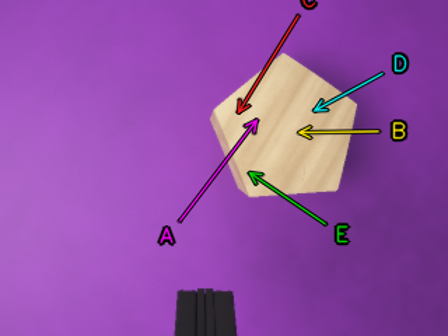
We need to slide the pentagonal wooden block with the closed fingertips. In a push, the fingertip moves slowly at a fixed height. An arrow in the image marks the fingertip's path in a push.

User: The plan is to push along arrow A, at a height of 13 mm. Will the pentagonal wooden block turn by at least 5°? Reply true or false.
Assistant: true

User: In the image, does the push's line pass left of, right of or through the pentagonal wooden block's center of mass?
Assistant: Left of it

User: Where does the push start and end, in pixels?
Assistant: From (179, 221) to (256, 120)
